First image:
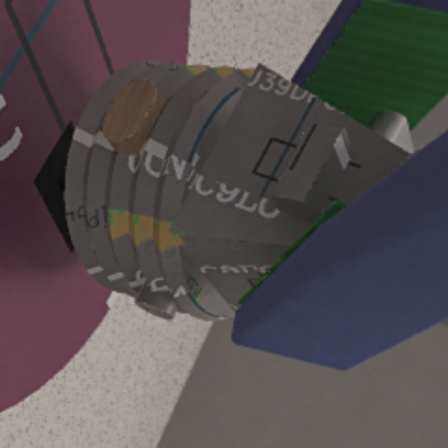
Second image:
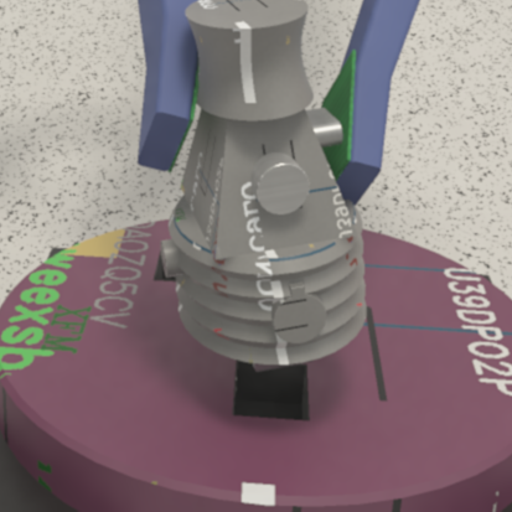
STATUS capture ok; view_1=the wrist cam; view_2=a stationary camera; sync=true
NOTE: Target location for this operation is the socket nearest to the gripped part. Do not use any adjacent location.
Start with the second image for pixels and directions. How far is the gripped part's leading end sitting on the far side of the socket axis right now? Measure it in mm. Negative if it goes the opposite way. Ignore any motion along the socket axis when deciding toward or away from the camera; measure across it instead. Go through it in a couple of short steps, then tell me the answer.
The second image: tip at x=273, y=345, socket at x=271, y=388
The first image: tip at x=100, y=179, socket at x=71, y=189
Let g be the gap along the axis, d the offset away from the second image's camera, and s the offset to the right in the second image
s ≈ -0.1 mm
In the second image it looks 10.0 mm out along the axis: 0.84 g + 0.54 d = 10.0
In the first image it looks 6.0 mm out along the axis: 0.83 g - 0.41 d + 0.37 s = 6.0
Solving: g = 9.3 mm, d = 4.1 mm
Answer: +4.1
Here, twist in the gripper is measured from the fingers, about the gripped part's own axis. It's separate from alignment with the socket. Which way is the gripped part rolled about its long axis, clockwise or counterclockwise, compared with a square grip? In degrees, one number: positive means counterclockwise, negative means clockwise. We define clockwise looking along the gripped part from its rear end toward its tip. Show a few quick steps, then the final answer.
Across its tip, its midline runs from x=246, y=350 to x=300, y=340
Square in the fingers, that would run from x=246, y=348 to x=301, y=342
So it's rolled about 8° counterclockwise
Answer: +8
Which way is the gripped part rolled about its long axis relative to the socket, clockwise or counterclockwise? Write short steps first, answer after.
Across its tip, its midline runs from x=246, y=350 to x=300, y=340
Matched to the socket, that would run from x=245, y=347 to x=301, y=344
So it's rolled about 15° counterclockwise
Answer: counterclockwise
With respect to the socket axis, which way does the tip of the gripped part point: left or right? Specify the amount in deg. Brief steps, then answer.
Tip at x=273, y=345
50 mm back along its center line: x=257, y=146
If it were straight, that would be at x=288, y=145
The difference has a component of 31.3 px left
At about 4.62 px/mm, that's 31.3 / 4.62 = 6.8 mm
Its rear end leans asin(6.8 / 50) = 8° that way, so its tip points right
Answer: right, 8°
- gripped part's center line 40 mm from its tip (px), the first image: x=276, y=214
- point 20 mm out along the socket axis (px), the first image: x=150, y=195
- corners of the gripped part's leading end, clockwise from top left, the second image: x=237, y=331, x=290, y=321, x=312, y=361, x=256, y=372
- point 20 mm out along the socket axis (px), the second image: x=276, y=313
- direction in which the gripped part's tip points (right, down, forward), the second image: [0.10, 0.92, 0.38]
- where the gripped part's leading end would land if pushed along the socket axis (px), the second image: x=271, y=379
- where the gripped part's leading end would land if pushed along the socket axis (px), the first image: x=65, y=177
